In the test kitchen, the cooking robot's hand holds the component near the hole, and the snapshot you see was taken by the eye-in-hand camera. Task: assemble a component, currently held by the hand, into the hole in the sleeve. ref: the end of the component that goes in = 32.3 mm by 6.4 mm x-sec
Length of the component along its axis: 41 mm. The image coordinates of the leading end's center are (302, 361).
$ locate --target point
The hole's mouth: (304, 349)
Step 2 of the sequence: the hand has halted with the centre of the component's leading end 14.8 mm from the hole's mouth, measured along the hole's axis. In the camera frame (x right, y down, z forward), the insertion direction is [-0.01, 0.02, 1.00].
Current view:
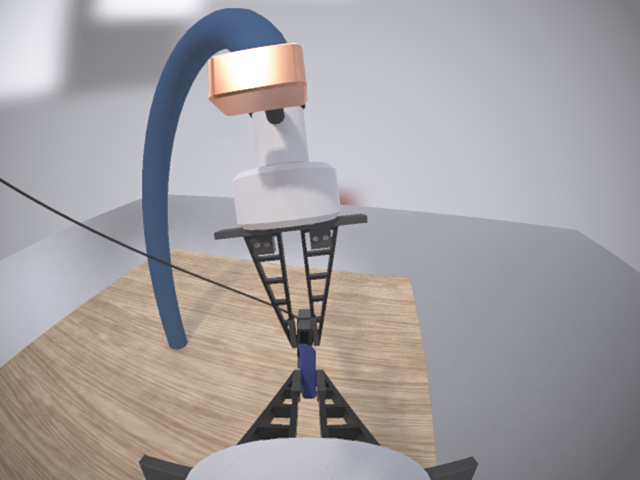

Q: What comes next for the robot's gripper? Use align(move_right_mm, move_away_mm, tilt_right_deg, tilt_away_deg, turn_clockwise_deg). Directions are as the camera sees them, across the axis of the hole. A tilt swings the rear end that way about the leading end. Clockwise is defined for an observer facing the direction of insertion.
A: align(1.1, -4.3, -7, 12, 0)

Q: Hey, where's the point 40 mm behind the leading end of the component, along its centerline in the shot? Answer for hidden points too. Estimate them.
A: (309, 374)

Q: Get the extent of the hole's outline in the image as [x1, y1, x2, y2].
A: [299, 331, 308, 366]

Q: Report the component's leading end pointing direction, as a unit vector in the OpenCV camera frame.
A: [-0.15, 0.22, 0.96]

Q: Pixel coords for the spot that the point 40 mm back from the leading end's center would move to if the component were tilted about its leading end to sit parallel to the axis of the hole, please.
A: (301, 385)

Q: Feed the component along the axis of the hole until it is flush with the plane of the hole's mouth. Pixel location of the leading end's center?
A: (302, 353)

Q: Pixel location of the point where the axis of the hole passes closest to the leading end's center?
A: (304, 356)
